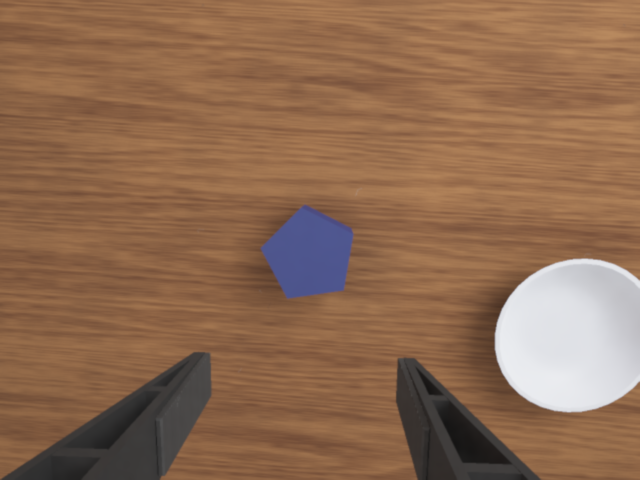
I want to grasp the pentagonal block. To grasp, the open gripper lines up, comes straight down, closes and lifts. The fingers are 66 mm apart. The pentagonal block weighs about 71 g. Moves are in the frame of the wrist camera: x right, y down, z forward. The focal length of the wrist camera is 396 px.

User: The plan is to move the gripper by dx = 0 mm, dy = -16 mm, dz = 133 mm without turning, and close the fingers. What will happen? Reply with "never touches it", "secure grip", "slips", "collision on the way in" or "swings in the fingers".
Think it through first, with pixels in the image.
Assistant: Open fingertips: (263, 285) and (358, 288)
Their height above the table: 17 mm
Way in: clear.
The fingers overlap it by 16 mm from their tips.
Width at the pads: 42 mm
Once gripped, the pads press on it about 20° from head-on.
Weight: about 71 g
Center of mass: (310, 251), 23 mm horizontally from the middle of where it's gripped
The pads can hold that.
Answer: secure grip
